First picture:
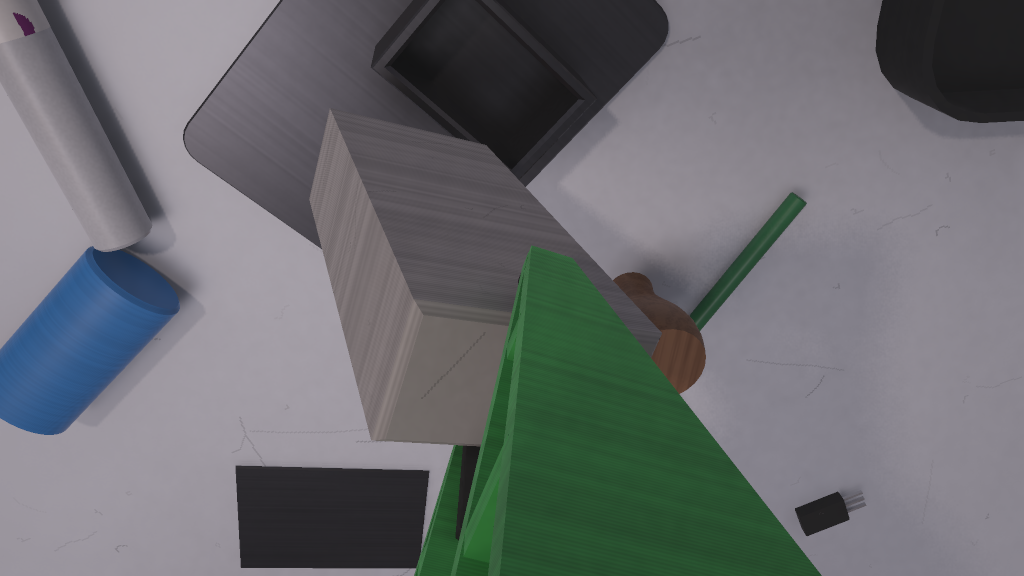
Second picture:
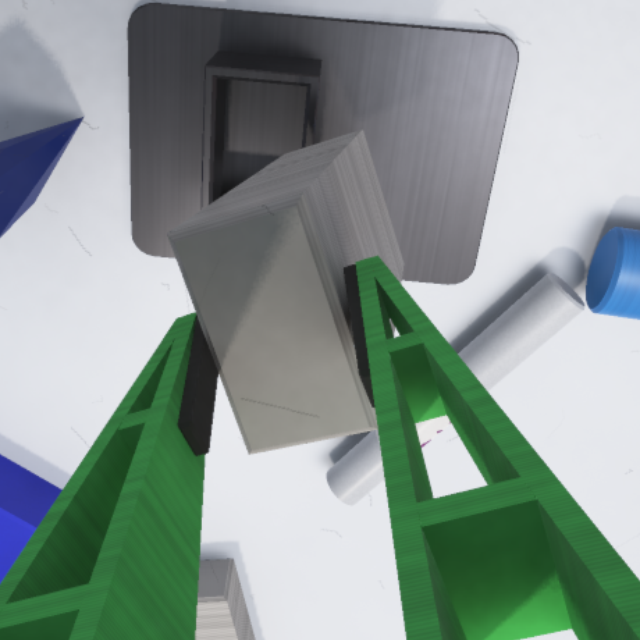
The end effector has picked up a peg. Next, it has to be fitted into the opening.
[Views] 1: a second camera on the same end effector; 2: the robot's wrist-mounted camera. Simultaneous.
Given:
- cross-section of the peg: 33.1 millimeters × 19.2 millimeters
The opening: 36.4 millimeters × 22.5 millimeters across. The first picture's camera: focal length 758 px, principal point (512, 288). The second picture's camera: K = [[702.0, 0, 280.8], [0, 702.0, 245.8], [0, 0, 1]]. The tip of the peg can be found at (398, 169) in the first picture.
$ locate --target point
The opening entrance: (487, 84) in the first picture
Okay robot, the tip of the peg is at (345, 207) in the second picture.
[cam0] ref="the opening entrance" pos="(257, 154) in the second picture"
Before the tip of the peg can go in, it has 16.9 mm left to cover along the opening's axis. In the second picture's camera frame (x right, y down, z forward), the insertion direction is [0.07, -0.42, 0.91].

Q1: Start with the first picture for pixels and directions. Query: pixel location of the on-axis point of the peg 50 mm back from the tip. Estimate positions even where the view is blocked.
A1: (460, 278)

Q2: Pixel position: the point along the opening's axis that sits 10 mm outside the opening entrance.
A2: (490, 96)

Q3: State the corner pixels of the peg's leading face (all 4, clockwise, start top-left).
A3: (333, 113), (477, 147), (455, 219), (315, 192)

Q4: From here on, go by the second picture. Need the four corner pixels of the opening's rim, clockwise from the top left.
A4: (216, 79), (306, 87), (294, 223), (211, 215)

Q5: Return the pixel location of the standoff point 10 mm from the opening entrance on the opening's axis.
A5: (252, 166)

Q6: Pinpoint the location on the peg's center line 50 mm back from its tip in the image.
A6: (310, 268)

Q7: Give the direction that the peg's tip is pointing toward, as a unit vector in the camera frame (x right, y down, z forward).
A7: [0.20, -0.26, 0.94]

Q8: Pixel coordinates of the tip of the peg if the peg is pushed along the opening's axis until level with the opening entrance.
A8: (344, 183)

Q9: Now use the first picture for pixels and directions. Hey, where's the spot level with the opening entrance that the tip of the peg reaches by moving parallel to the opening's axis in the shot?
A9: (400, 143)

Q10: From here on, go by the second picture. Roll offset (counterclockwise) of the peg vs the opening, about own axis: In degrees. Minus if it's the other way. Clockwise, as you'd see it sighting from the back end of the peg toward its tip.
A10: 24.3

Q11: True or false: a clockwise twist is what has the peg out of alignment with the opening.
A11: False

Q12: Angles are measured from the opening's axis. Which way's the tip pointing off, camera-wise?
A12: Away from the camera.

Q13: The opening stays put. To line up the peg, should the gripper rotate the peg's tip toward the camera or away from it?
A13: Rotate the tip 8.3° toward the camera.

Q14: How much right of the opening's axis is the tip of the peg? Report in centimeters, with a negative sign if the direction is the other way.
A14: 2.3

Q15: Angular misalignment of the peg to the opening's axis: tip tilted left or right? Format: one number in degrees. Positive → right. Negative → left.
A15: 8.9

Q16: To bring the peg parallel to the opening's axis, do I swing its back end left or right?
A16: Right

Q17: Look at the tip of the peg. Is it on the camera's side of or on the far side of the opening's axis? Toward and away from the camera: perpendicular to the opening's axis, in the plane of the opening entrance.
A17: Far side

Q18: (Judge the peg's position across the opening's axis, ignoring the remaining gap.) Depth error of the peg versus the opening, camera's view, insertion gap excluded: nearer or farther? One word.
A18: farther

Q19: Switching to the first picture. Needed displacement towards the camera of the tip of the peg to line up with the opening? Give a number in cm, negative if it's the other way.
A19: 1.2

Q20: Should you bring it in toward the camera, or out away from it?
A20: In toward the camera
